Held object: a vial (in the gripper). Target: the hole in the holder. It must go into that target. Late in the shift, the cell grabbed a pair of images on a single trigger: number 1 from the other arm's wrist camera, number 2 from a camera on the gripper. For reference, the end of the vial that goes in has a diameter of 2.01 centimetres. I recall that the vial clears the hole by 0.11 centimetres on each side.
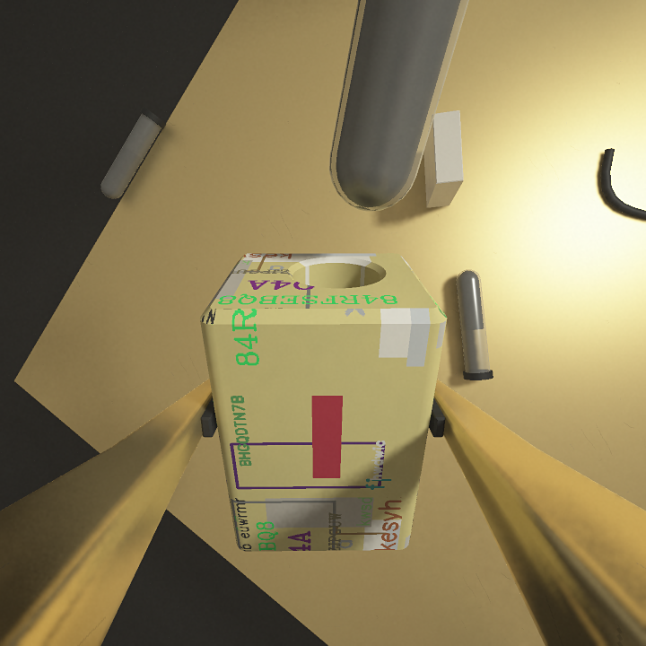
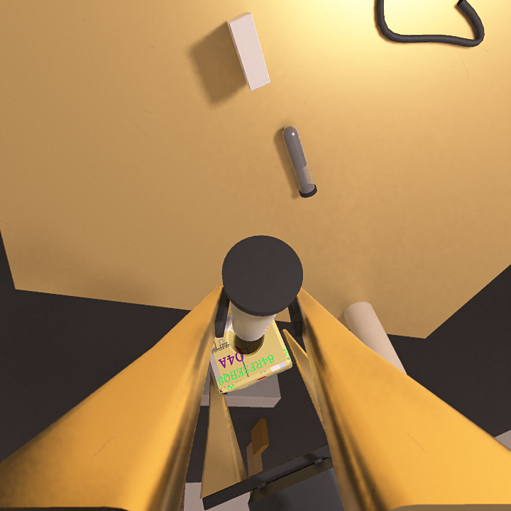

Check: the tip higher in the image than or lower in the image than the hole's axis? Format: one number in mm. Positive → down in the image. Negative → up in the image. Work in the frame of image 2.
-4.1
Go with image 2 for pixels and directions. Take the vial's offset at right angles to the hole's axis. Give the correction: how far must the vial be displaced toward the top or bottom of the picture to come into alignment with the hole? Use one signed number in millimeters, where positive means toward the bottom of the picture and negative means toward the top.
+4.1 mm
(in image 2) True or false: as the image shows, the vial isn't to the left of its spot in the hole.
True
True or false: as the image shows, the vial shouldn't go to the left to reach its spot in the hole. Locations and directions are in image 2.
False
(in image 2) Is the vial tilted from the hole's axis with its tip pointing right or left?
left
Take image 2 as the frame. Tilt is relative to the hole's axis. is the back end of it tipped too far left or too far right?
right
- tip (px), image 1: (362, 208)
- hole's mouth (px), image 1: (336, 270)
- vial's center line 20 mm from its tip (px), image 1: (385, 114)
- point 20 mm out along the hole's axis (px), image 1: (338, 186)
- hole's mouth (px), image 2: (245, 336)
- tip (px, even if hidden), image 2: (249, 325)
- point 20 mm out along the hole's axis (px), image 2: (239, 331)
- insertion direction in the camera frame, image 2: [0.14, 0.38, 0.91]
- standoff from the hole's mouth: 14.8 mm
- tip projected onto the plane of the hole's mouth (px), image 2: (252, 329)
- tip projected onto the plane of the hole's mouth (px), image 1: (359, 268)
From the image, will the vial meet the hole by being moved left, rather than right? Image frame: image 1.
Yes
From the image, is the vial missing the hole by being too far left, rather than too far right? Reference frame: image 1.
No
